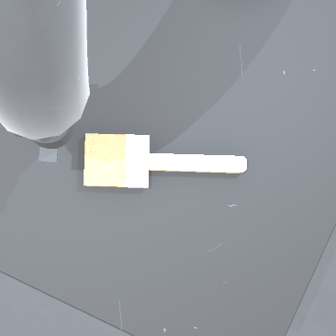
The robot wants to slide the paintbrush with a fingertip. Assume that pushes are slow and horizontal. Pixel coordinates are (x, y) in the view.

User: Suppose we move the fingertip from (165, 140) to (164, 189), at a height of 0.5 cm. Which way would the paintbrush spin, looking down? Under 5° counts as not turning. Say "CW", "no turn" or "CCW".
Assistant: CW
